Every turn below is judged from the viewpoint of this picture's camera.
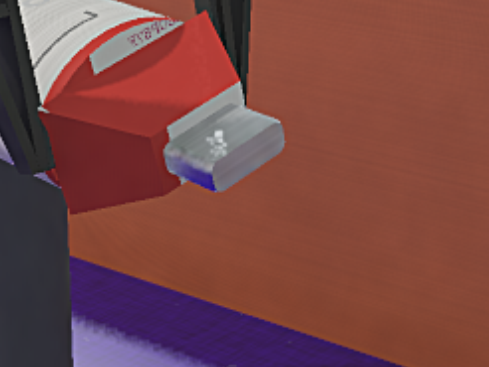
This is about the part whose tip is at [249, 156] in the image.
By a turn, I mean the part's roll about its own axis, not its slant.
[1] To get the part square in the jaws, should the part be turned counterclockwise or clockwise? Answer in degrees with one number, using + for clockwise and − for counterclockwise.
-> +14
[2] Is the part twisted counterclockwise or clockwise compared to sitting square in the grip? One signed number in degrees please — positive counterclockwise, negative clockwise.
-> +14
